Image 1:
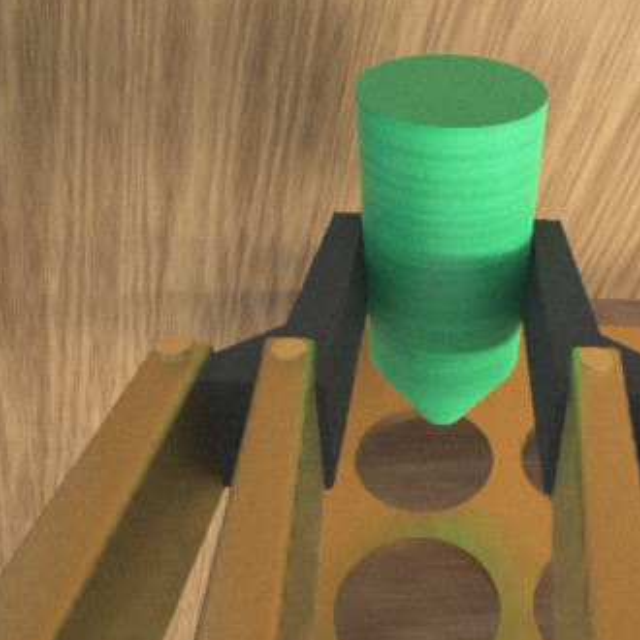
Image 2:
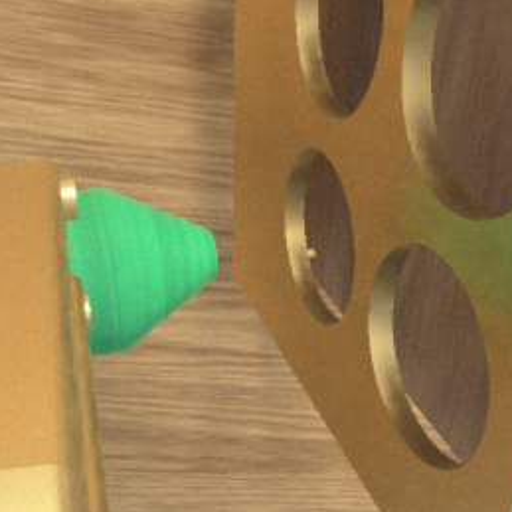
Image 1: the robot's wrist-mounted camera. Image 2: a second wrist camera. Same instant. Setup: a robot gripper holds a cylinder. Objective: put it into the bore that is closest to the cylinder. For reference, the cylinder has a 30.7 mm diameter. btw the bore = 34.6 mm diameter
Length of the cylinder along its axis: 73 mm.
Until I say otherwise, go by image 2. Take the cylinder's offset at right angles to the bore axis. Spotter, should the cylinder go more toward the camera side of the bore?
No

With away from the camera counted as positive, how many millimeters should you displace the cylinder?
7 mm
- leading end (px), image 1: (441, 410)
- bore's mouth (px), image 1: (424, 456)
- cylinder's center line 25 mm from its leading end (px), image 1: (444, 322)
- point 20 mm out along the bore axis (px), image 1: (424, 398)
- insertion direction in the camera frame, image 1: [-0.04, 0.75, 0.65]
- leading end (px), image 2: (210, 253)
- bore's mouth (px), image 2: (316, 238)
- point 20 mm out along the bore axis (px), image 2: (214, 255)
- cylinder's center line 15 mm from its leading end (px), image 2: (131, 267)
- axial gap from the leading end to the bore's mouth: 22 mm
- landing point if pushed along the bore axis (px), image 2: (330, 233)
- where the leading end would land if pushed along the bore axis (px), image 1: (439, 475)
